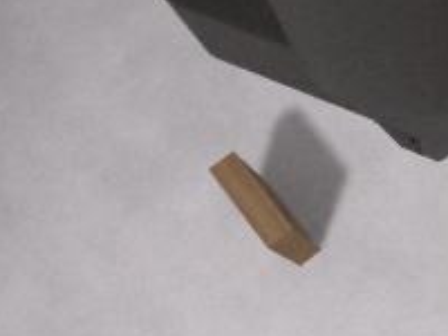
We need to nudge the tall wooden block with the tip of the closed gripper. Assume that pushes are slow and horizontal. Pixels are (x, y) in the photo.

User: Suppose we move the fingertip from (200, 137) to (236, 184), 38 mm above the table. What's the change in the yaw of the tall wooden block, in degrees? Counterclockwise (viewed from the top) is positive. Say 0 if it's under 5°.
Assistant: 0
